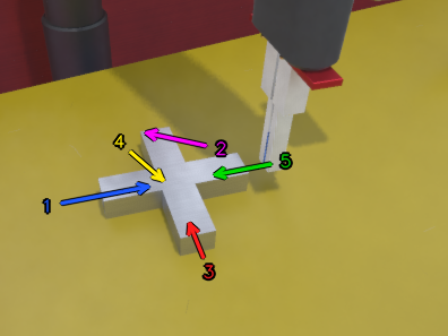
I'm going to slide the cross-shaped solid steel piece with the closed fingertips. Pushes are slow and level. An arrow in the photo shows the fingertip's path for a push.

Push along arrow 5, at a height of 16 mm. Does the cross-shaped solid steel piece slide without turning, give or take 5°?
Yes.
